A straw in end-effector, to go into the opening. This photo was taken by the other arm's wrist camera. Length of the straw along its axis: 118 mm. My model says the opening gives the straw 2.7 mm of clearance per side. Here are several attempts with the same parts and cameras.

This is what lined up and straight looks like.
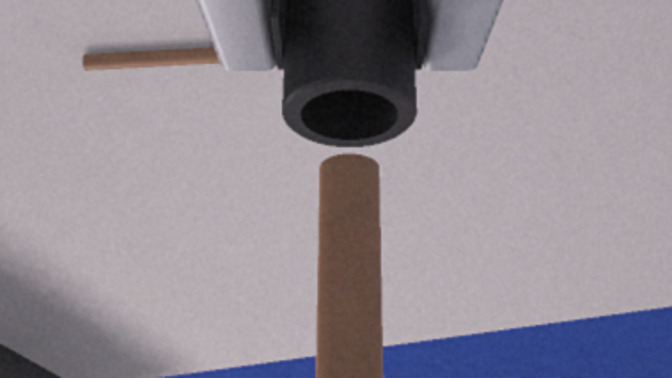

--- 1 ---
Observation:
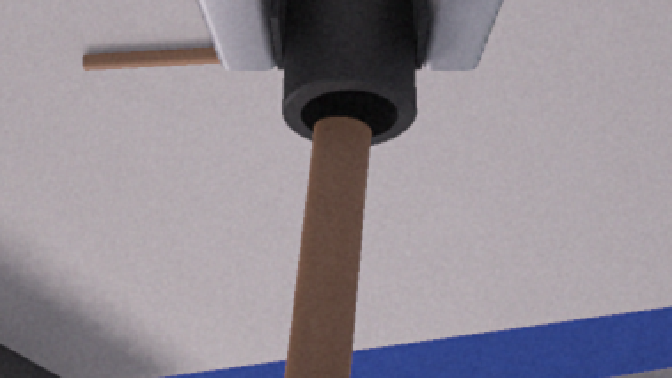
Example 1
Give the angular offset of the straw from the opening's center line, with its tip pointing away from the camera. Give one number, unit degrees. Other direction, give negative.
-2
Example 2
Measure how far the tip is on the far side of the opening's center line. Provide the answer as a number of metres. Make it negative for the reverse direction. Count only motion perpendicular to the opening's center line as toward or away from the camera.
0.0028
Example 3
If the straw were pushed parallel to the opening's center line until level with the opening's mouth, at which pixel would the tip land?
[342, 126]
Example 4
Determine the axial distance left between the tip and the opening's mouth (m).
0.0007

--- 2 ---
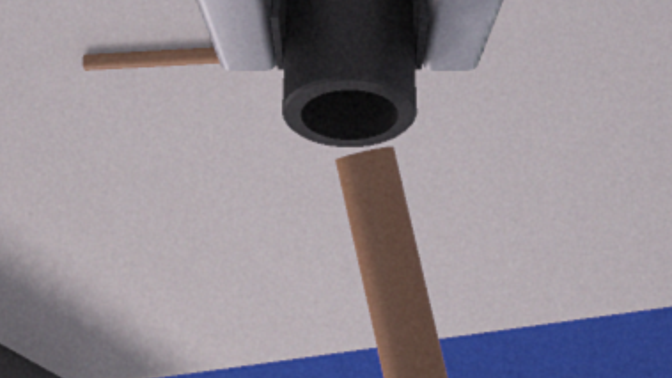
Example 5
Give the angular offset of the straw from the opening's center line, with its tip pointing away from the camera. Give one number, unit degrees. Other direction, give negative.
-24
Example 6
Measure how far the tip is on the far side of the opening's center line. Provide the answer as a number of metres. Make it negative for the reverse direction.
-0.0013
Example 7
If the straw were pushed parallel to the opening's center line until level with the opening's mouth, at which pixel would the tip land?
[364, 110]
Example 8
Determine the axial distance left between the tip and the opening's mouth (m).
0.0065

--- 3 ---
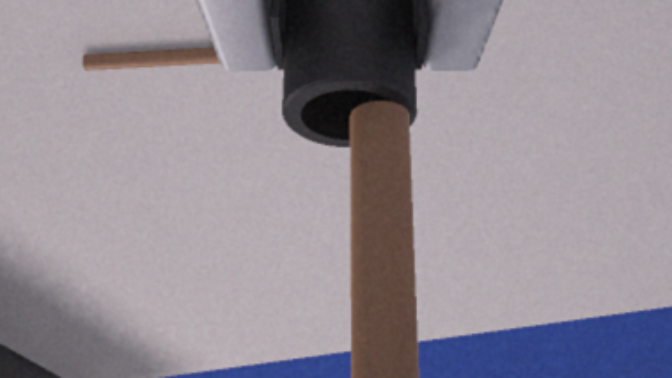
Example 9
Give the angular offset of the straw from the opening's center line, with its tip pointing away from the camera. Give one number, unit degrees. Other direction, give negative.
0
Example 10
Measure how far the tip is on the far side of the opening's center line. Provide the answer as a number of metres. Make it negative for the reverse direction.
-0.0012
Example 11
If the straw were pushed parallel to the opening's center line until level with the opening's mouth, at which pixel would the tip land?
[379, 110]
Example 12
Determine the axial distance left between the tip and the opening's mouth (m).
0.0009

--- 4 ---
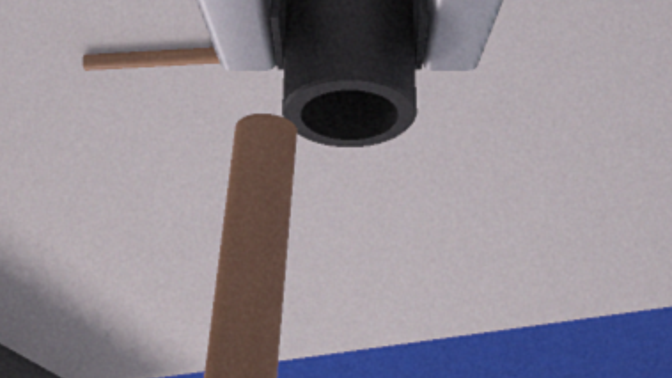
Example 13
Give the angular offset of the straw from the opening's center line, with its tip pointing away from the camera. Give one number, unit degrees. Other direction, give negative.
2
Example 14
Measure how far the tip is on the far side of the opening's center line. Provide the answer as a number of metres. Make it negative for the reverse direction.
-0.0061
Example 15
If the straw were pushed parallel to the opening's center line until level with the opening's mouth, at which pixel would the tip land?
[268, 89]
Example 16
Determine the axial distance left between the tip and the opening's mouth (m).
0.0061

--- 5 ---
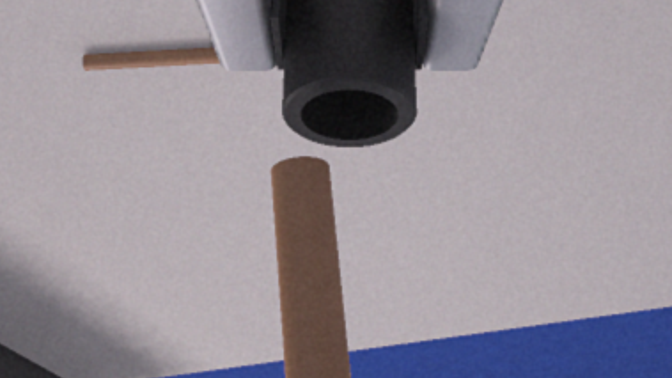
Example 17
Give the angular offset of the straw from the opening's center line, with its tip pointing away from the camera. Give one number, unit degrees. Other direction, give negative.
-4
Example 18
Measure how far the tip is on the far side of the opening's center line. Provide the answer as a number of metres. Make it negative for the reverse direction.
0.0024
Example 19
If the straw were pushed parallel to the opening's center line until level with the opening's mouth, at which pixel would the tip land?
[301, 124]
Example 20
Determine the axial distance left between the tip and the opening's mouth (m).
0.0069

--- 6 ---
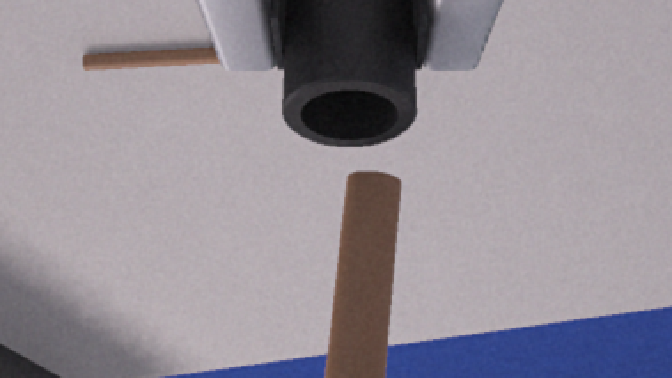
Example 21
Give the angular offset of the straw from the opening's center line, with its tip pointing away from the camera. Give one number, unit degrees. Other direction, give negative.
-9
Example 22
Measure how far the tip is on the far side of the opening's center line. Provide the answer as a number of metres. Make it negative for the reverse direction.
0.0110
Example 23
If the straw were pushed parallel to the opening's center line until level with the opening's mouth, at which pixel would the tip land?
[373, 155]
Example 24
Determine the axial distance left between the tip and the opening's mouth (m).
0.0041

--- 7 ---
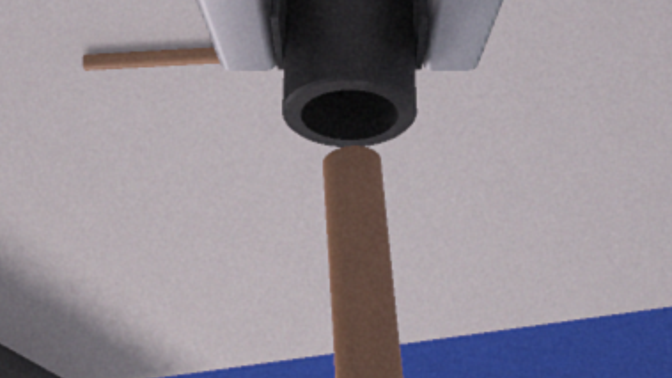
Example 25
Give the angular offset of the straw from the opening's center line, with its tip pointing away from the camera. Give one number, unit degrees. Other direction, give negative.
3
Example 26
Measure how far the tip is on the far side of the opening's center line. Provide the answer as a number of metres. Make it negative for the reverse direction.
0.0021
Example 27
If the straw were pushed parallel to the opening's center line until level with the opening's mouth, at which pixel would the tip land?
[351, 123]
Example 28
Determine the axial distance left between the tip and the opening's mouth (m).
0.0059
